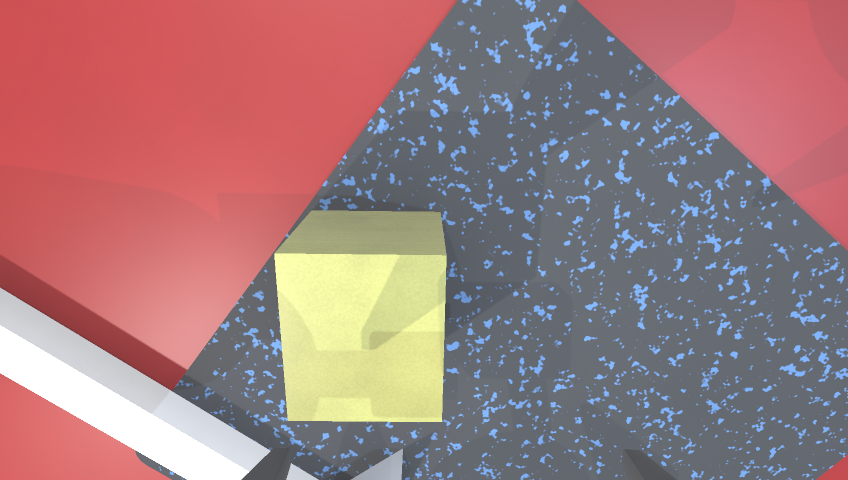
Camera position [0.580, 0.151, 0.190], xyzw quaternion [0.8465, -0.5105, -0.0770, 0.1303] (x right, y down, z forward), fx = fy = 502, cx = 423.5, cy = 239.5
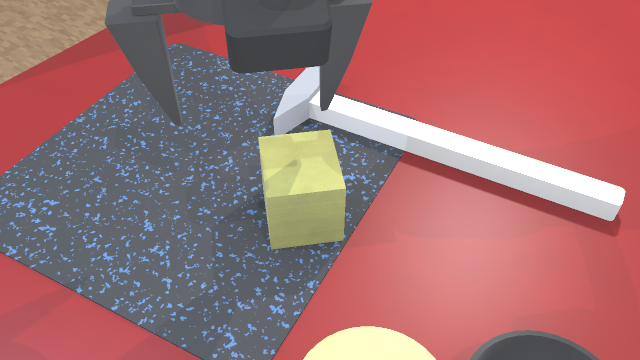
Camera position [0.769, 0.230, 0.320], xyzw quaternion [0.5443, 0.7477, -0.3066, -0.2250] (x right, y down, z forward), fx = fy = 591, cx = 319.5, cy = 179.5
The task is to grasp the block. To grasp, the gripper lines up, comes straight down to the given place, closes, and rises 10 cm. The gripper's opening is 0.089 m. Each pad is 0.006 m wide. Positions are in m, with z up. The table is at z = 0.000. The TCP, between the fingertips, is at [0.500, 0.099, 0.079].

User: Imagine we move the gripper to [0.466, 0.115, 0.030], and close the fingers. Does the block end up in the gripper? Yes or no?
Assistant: No

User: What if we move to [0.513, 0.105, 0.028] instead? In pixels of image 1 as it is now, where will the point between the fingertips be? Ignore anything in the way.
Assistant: [451, 319]

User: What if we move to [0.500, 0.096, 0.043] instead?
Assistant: [456, 381]

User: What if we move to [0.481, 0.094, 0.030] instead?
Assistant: [435, 403]

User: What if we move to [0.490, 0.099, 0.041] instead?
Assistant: [436, 396]

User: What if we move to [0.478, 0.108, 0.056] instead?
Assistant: [392, 442]

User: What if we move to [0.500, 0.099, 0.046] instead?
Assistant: [450, 384]
